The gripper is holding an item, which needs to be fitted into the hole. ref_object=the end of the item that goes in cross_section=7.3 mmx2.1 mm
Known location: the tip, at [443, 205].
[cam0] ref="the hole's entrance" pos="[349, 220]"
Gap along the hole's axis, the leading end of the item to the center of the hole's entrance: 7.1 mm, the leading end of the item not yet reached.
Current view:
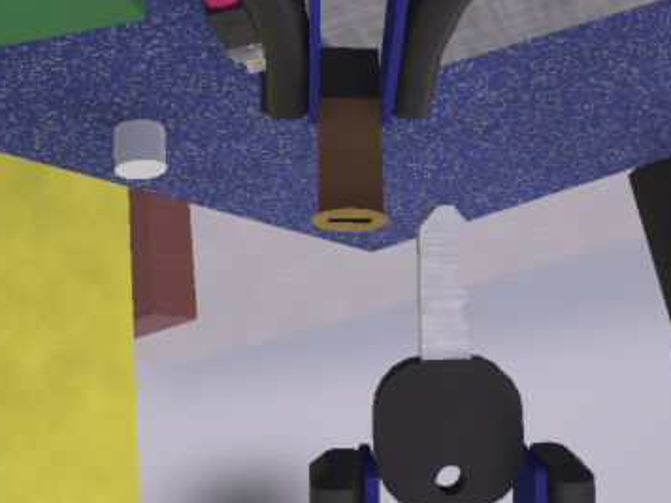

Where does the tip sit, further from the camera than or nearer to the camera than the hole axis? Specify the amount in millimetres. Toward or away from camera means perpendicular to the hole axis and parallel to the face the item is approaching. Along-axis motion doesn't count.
28.1 mm nearer
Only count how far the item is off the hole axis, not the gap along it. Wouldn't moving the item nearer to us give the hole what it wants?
No
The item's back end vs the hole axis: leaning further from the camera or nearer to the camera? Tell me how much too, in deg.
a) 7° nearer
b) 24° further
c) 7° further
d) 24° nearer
b
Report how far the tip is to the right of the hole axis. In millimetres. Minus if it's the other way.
14.5
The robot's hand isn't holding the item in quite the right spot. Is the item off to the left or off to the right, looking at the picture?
It's off to the right.
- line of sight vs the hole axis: 72°
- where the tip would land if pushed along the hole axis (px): [440, 157]
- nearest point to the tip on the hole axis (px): [350, 260]
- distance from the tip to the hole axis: 31.7 mm
